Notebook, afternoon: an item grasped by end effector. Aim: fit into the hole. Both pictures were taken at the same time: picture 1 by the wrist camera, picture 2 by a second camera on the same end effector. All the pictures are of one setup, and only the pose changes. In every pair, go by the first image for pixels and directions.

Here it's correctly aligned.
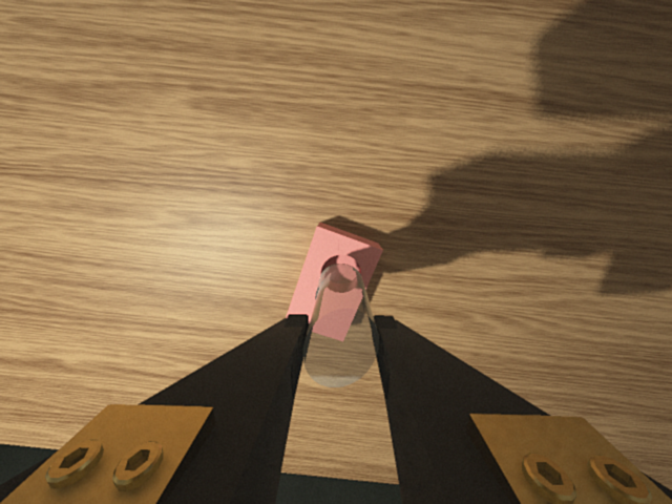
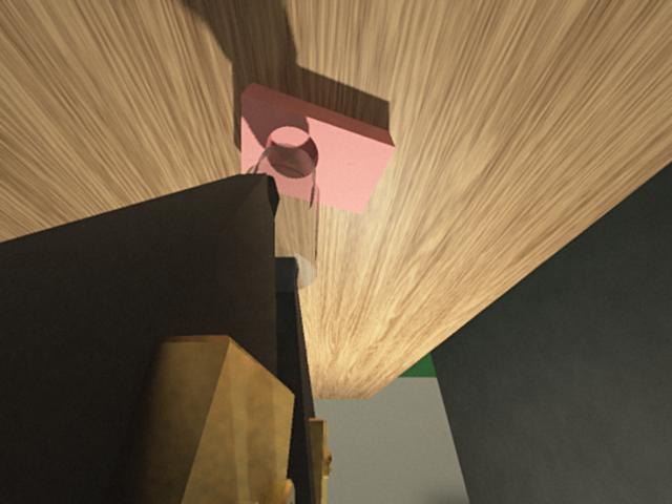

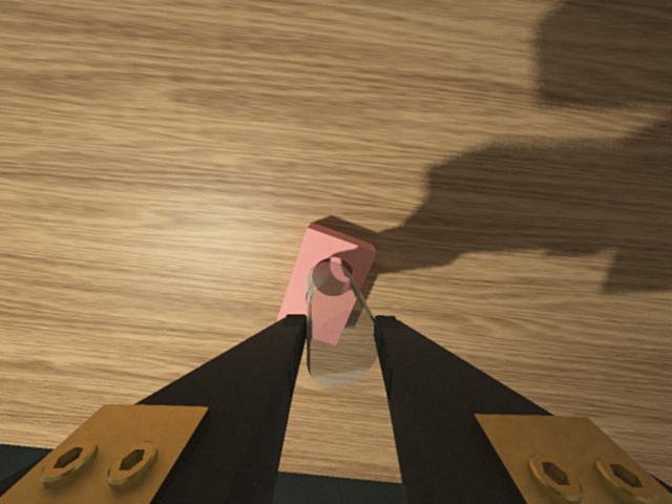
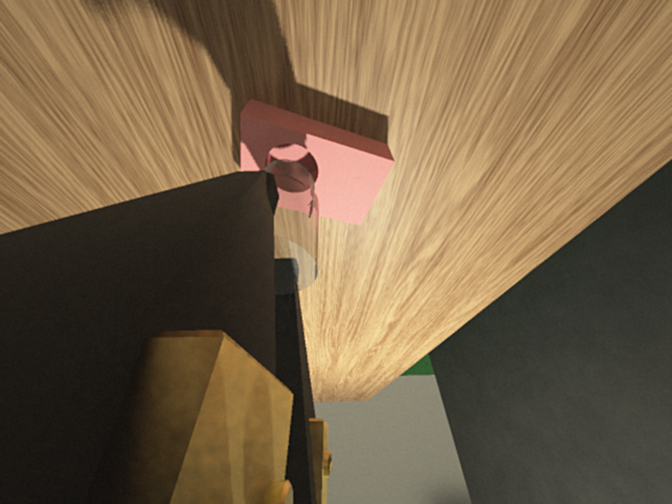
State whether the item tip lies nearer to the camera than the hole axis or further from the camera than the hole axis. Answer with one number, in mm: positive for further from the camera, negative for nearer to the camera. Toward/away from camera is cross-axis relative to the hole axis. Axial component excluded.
-1
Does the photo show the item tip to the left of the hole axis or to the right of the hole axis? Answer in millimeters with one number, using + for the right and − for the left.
-3
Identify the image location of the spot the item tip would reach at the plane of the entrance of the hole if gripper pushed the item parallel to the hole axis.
(328, 275)
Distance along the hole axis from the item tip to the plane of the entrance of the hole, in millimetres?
9 mm

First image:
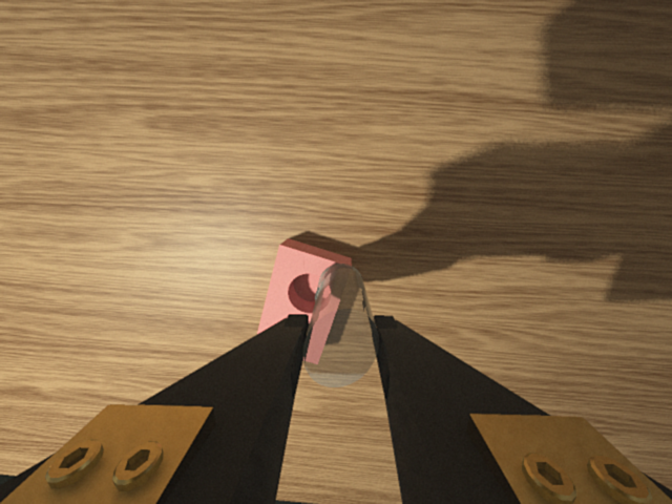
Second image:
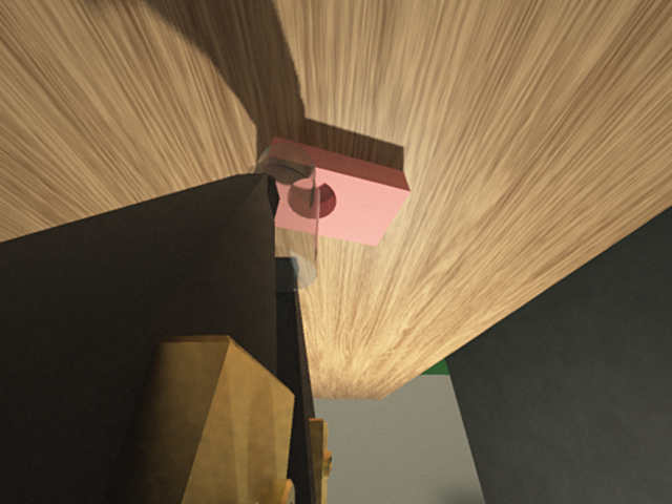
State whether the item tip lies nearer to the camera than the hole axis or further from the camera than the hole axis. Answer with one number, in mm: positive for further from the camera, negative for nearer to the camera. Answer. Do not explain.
-11
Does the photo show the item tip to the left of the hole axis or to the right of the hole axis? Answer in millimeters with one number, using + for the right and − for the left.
16
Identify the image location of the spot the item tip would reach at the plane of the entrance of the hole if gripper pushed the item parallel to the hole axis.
(340, 281)
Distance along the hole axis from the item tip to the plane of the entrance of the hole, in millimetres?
3 mm

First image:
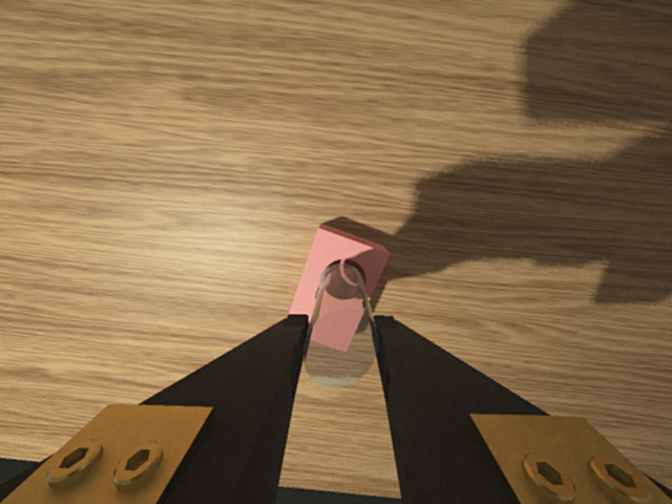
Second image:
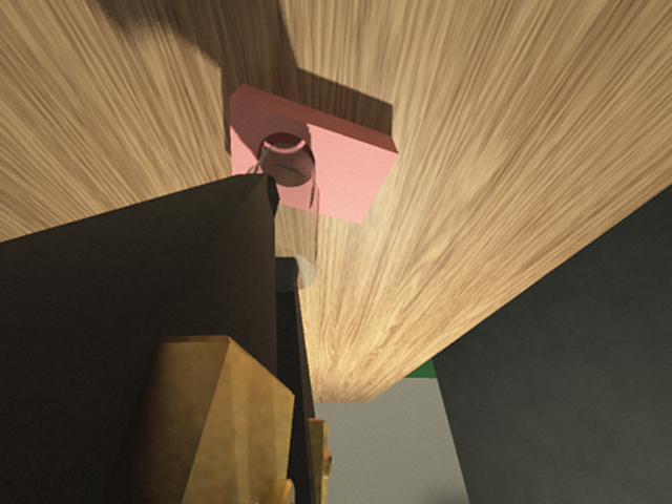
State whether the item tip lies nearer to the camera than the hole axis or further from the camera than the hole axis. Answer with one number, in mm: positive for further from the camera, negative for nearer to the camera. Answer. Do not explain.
1
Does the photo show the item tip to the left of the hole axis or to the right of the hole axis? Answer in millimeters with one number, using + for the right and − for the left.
-2
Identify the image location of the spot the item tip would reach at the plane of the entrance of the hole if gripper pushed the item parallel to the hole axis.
(340, 281)
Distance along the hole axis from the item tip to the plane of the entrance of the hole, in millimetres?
4 mm

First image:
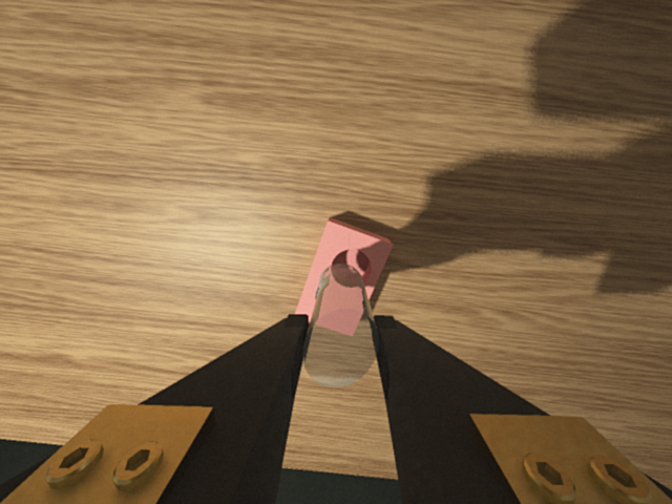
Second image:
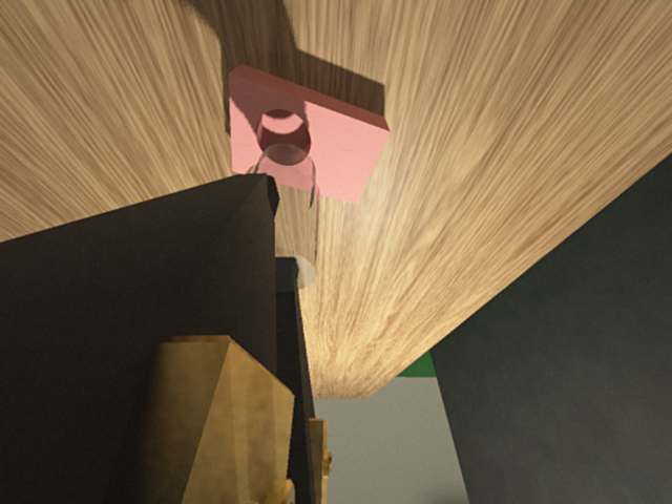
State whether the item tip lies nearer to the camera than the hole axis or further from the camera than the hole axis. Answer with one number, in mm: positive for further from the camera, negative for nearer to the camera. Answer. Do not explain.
2
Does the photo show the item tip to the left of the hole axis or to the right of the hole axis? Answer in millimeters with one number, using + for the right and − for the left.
-6
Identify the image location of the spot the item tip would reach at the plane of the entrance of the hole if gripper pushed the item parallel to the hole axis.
(340, 273)
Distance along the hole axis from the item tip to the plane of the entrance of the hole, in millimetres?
15 mm
